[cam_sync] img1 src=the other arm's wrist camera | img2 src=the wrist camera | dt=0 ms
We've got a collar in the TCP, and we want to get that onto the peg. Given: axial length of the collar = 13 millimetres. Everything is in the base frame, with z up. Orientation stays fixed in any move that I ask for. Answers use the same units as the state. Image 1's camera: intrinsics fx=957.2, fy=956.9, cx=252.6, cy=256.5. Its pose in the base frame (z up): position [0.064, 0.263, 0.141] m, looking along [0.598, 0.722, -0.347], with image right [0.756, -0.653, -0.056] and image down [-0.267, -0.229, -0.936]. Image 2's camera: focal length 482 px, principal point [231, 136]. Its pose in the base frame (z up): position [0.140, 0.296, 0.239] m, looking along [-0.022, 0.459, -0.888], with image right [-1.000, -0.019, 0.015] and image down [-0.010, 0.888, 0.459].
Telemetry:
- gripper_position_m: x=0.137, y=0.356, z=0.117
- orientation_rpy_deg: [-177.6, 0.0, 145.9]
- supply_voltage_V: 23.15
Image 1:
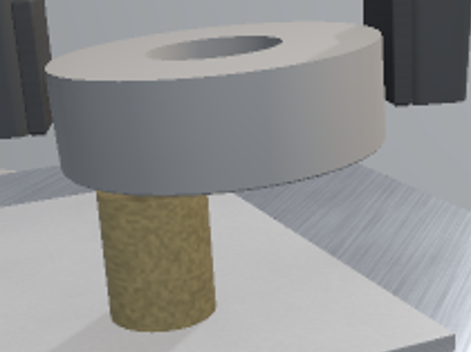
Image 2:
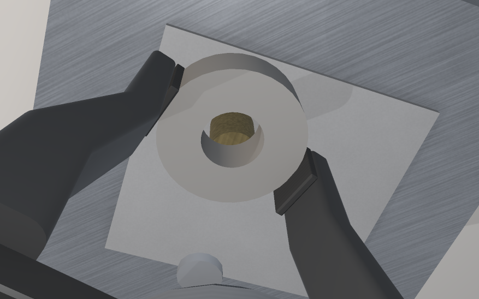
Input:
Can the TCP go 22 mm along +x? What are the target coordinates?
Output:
x=0.159, y=0.356, z=0.117
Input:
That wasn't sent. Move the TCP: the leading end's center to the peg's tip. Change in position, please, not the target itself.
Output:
x=-0.001, y=0.016, z=-0.007
